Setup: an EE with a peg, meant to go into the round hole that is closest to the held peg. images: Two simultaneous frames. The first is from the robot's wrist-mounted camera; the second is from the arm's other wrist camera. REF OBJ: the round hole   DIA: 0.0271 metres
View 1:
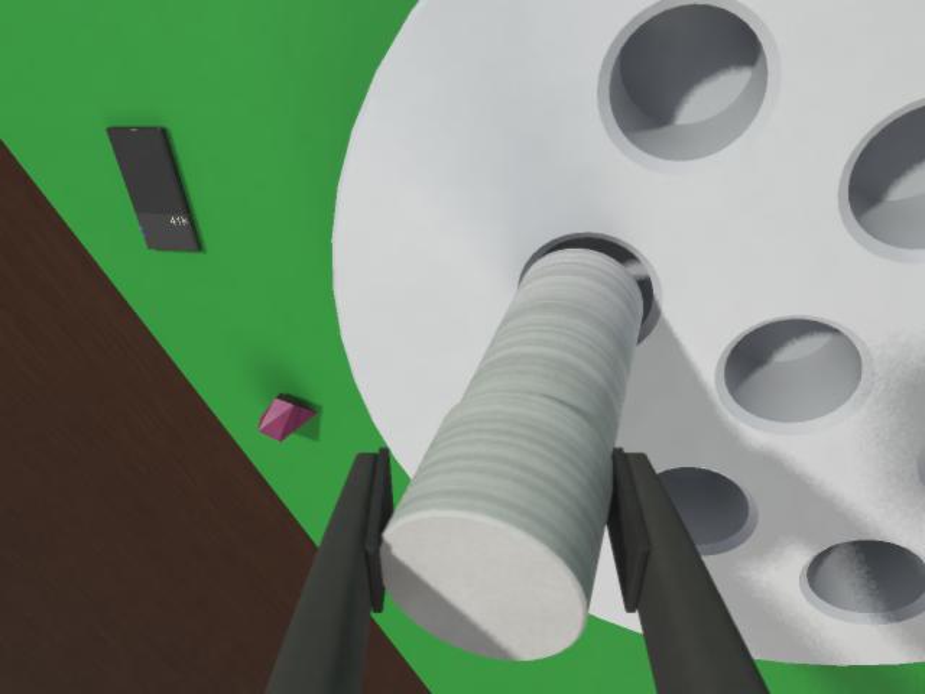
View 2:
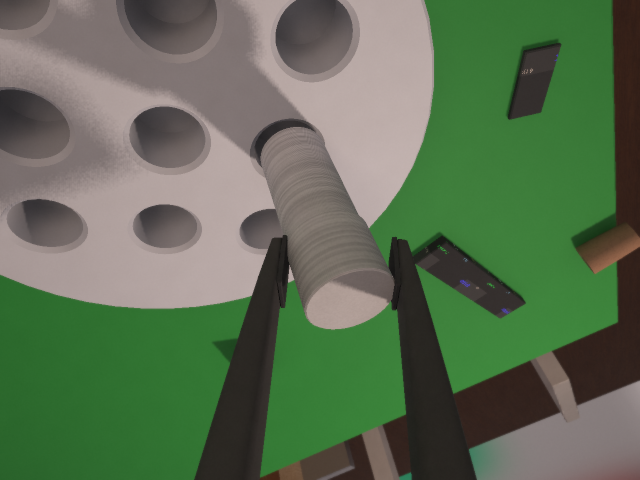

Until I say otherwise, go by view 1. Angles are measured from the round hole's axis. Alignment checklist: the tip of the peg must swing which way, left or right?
left
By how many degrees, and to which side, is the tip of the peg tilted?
3° to the right
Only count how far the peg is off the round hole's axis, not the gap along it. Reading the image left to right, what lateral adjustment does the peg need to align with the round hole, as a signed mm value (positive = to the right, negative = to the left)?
+1.5 mm
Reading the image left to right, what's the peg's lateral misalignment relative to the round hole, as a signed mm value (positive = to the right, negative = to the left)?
-1.5 mm
